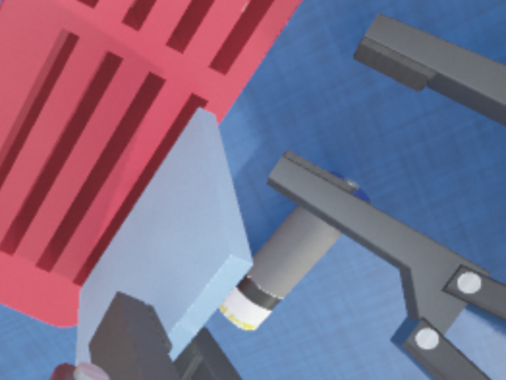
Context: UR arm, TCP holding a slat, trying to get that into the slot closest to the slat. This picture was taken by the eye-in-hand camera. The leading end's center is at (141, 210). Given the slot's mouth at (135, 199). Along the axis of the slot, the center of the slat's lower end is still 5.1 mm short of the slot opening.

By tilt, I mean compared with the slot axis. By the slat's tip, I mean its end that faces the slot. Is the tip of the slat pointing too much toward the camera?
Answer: Yes
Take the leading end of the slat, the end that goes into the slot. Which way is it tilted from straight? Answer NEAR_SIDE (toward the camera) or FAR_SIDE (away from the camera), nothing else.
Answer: NEAR_SIDE
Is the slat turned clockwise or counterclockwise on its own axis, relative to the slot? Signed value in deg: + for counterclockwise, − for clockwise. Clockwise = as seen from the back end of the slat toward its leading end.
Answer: 1
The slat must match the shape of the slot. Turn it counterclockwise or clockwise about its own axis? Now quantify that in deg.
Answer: 1° clockwise
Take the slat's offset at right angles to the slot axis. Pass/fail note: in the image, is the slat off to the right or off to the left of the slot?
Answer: Off to the right
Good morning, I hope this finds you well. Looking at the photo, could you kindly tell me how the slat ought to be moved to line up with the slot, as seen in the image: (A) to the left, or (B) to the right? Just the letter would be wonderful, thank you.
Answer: A
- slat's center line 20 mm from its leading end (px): (143, 255)
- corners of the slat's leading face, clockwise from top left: (198, 106), (215, 114), (93, 295), (79, 290)
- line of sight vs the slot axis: 27°
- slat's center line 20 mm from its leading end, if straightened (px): (147, 250)
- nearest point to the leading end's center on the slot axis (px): (136, 208)
